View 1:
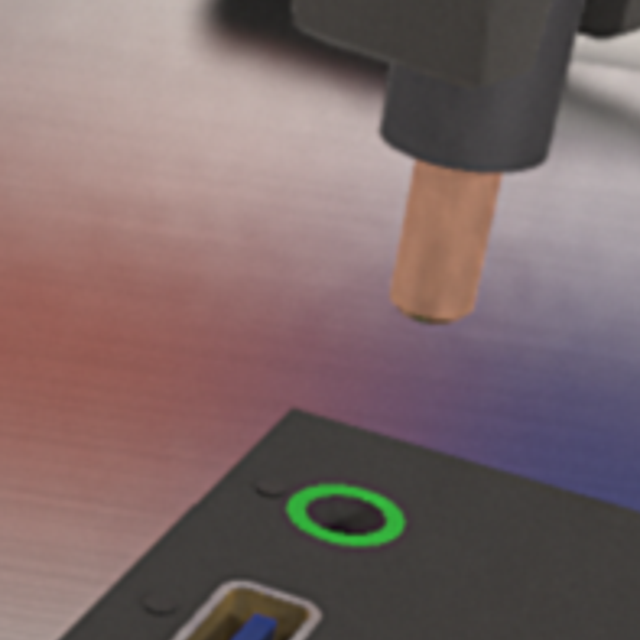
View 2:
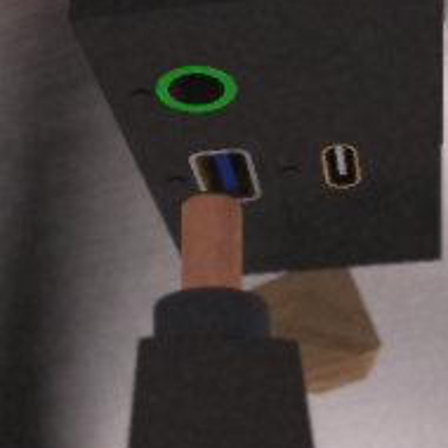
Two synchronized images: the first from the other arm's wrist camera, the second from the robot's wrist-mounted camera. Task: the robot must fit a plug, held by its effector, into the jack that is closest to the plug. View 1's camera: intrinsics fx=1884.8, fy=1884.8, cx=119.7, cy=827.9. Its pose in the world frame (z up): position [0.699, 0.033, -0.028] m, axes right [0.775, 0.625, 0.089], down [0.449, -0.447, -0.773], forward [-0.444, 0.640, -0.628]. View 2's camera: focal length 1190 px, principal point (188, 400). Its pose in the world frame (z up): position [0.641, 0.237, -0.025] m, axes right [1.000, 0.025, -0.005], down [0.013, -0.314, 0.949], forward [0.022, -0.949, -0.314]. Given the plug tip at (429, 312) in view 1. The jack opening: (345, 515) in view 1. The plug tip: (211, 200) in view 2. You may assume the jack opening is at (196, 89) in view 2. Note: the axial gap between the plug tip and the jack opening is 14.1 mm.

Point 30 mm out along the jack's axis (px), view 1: (429, 65)
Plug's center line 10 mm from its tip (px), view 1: (460, 158)
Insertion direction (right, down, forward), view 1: [-0.09, 0.77, 0.63]
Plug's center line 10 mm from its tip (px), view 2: (211, 299)
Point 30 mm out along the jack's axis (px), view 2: (195, 373)
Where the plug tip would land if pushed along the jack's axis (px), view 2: (211, 68)
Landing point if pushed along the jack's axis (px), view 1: (390, 504)
